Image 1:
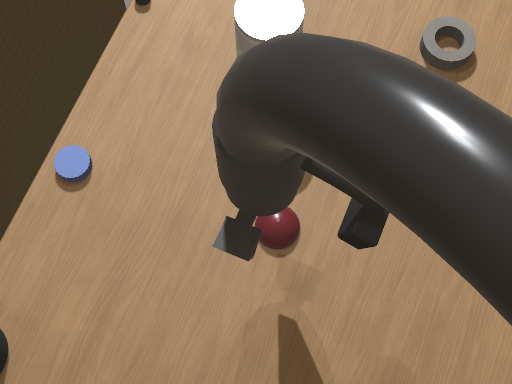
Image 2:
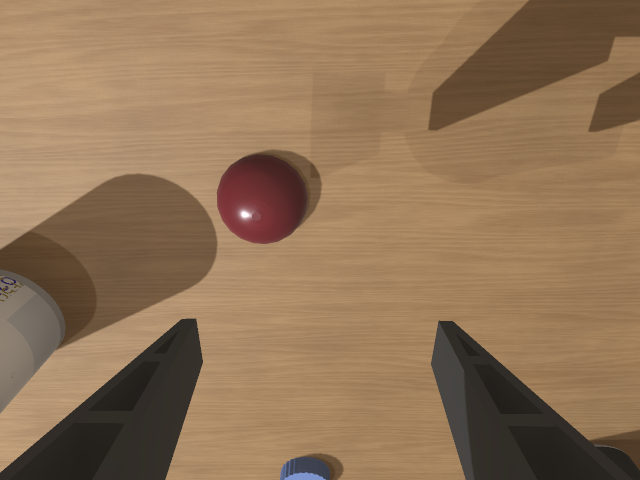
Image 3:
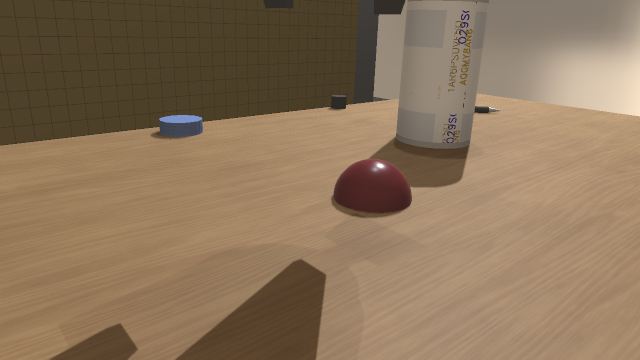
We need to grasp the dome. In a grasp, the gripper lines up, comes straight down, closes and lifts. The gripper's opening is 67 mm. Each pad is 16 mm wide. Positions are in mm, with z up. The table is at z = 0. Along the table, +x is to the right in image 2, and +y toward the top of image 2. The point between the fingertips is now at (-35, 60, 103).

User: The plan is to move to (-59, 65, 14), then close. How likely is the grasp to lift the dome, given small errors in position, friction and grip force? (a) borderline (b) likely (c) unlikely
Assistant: a
